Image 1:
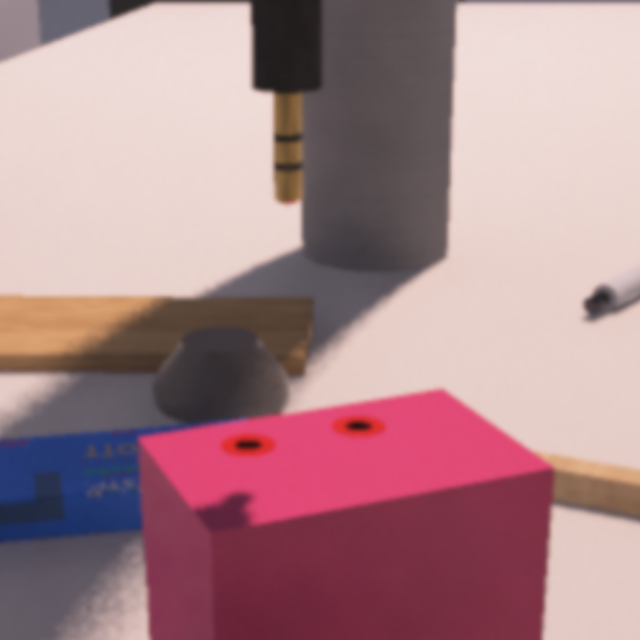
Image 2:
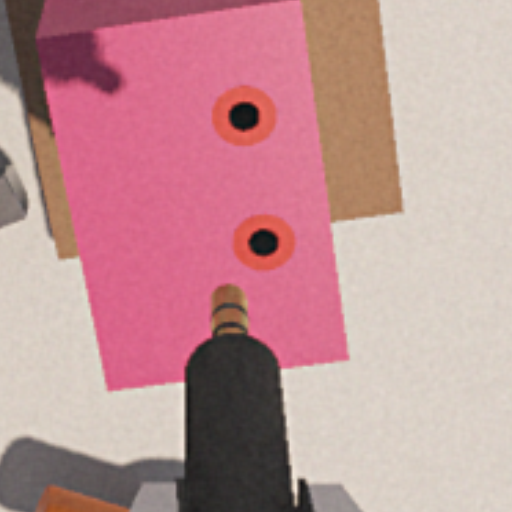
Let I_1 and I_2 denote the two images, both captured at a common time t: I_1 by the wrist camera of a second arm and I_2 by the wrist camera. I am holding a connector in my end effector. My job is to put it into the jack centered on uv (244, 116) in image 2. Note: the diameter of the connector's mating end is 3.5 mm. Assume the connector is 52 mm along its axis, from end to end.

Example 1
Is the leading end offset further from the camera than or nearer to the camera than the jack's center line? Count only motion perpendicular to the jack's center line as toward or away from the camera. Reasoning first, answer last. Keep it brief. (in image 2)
Image 2: leading end at (228, 297), jack at (244, 116)
Image 1: leading end at (287, 202), jack at (248, 445)
Let g be the gap along the axis, d the offset away from image 2's camera, and s the offset to the right in image 2
s ≈ -3.0 mm
In image 2 it looks 17.1 mm out along the axis: 0.38 g + 0.92 d + 0.02 s = 17.1
In image 1 it looks 29.9 mm out along the axis: 0.91 g + 0.11 d + 0.39 s = 29.9
Solving: g = 33.6 mm, d = 4.8 mm
Answer: Further
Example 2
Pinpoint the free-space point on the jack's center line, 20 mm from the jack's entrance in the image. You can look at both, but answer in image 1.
(245, 302)
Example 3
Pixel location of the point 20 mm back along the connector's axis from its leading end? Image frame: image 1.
(286, 36)
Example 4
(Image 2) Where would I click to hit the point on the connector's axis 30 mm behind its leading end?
(238, 482)
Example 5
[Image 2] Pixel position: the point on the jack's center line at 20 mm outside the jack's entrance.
(251, 190)
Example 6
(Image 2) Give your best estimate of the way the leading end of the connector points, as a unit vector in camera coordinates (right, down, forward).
[0.03, -0.37, 0.93]
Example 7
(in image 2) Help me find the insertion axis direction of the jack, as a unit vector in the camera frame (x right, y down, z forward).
[0.03, -0.37, 0.93]
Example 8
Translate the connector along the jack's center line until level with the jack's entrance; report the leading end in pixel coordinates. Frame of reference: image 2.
(220, 157)
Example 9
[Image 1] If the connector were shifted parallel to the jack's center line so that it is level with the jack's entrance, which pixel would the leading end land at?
(289, 449)
